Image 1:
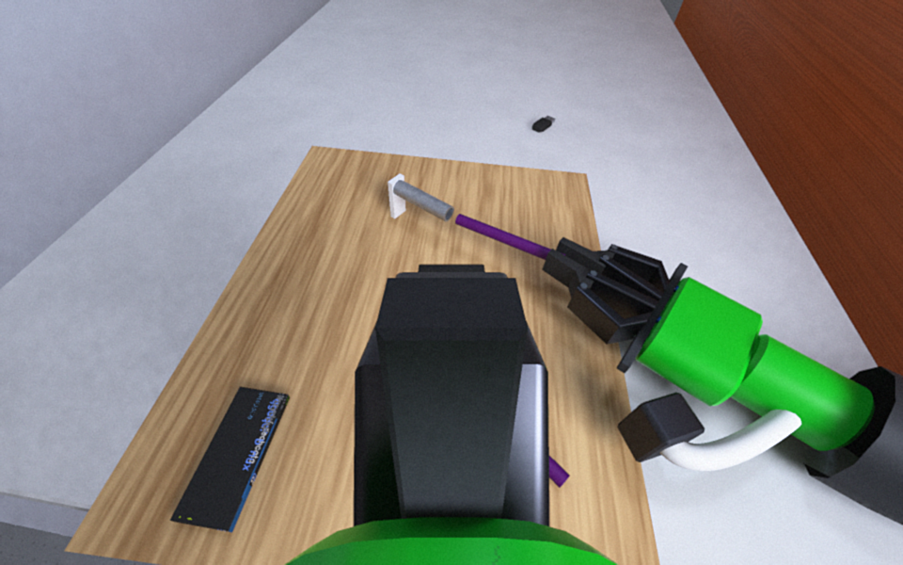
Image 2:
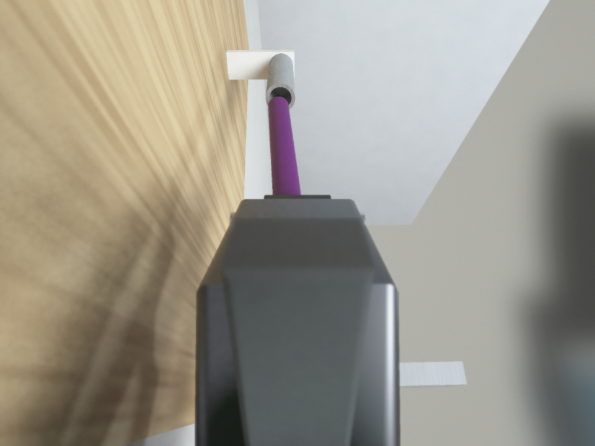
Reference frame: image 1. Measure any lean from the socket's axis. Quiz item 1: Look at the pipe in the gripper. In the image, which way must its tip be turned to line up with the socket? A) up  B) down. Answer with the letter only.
A
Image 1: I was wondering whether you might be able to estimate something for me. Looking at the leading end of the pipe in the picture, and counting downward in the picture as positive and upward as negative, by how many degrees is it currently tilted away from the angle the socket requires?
+6°
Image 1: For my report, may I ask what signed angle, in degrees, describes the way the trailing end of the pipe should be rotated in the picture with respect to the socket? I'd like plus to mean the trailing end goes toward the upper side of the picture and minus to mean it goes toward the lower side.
-6°
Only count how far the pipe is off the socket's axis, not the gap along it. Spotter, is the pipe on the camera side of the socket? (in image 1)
No
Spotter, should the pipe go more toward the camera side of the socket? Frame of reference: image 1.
Yes
